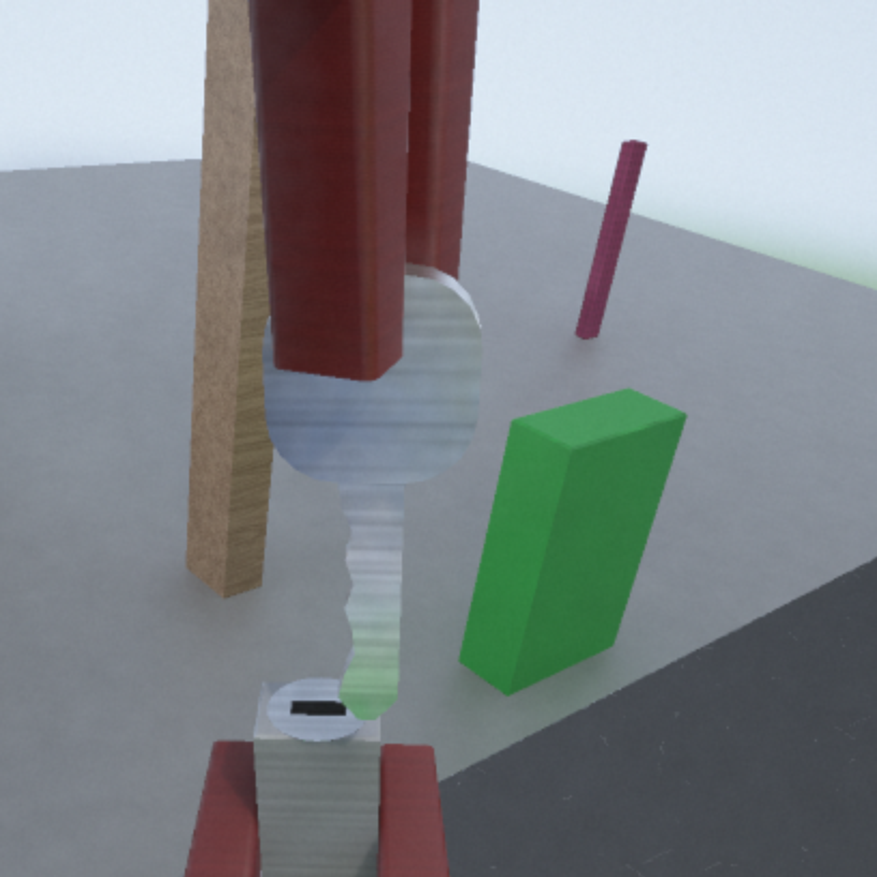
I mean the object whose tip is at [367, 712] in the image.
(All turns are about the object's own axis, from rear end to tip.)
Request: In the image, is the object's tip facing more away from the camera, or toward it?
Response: Away
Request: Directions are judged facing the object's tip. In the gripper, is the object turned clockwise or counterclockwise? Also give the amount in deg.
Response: Clockwise, 20.4 degrees
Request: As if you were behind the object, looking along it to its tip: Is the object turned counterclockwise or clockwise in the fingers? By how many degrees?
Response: Counterclockwise, 20.4 degrees
